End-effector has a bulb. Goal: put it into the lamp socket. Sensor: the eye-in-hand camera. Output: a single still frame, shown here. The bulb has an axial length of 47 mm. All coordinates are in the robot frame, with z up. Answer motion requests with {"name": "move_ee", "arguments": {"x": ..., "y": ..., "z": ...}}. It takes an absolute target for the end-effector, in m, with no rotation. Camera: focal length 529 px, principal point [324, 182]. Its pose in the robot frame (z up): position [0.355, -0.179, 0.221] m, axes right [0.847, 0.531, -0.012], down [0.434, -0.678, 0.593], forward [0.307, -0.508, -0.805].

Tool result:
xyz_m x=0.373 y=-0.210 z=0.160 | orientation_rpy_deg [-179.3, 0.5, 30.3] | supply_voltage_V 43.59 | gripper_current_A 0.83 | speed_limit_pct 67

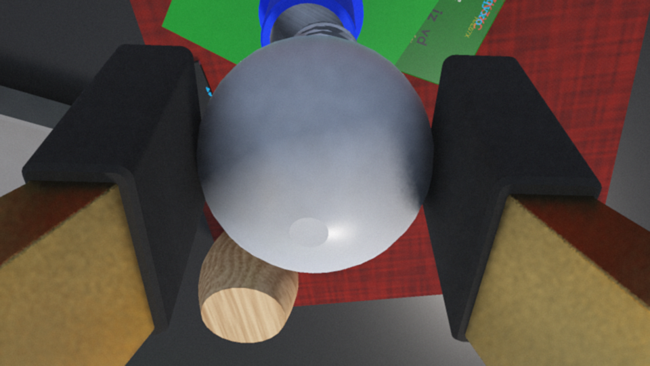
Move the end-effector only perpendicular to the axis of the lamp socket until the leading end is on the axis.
{"name": "move_ee", "arguments": {"x": 0.370, "y": -0.211, "z": 0.160}}

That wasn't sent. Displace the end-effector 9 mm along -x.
{"name": "move_ee", "arguments": {"x": 0.364, "y": -0.210, "z": 0.160}}
